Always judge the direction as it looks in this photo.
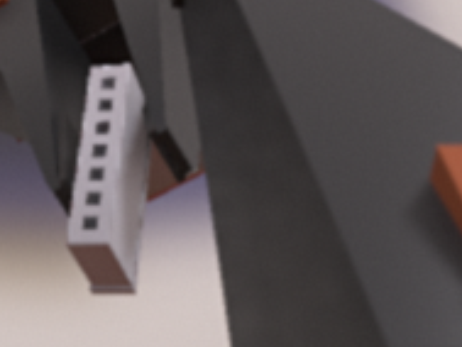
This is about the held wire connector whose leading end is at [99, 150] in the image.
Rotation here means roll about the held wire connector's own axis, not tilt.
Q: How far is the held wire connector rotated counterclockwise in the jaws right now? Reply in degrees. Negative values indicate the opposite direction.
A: -26
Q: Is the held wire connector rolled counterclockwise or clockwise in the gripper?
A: clockwise
